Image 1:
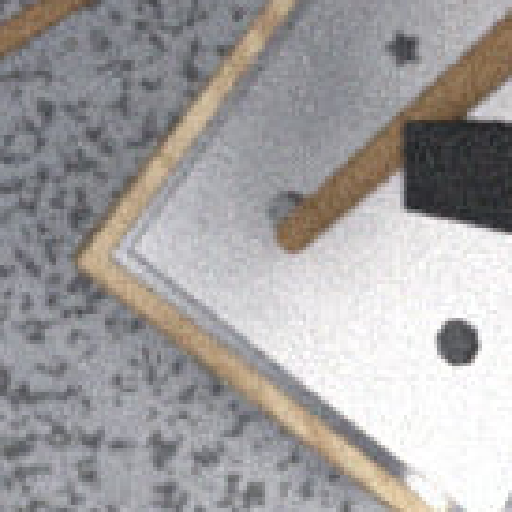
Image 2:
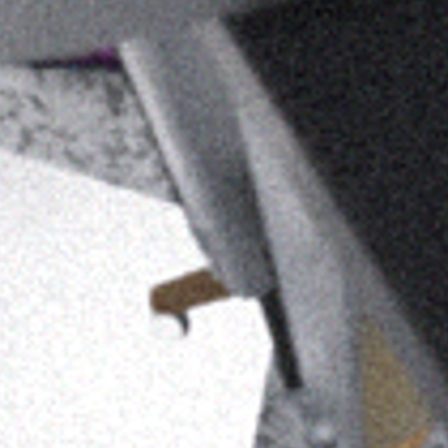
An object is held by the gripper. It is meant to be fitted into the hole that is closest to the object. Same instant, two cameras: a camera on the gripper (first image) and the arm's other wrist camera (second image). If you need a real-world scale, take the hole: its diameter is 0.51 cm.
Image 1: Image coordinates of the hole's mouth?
[290, 212]
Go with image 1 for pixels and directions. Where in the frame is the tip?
[291, 236]
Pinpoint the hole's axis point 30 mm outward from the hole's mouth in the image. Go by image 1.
[368, 189]
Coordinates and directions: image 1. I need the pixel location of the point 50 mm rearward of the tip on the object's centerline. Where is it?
[477, 73]
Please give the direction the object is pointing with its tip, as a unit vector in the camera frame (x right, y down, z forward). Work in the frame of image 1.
[-0.28, 0.45, 0.85]
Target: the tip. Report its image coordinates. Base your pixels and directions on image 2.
[163, 298]
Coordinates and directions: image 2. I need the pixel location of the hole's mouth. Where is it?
[171, 322]
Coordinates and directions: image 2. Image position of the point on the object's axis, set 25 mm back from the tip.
[217, 282]
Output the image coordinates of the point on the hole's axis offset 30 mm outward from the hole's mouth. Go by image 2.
[236, 236]
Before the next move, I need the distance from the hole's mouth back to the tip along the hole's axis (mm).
1 mm
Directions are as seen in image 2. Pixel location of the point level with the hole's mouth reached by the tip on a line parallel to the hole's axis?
[162, 300]
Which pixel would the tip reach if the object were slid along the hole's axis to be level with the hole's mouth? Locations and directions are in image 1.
[289, 237]
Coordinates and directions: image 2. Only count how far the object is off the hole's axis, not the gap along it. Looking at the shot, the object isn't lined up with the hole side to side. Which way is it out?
Left
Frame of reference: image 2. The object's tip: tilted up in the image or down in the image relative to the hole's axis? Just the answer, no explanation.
up
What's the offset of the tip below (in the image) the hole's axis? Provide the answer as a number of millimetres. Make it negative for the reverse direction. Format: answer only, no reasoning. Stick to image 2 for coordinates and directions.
-3
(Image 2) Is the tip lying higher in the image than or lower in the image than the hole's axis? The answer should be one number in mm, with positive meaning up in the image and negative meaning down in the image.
3
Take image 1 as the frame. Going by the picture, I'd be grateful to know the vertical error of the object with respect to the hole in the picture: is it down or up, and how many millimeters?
Down, 3 mm
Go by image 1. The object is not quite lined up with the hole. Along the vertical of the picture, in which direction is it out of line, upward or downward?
Downward
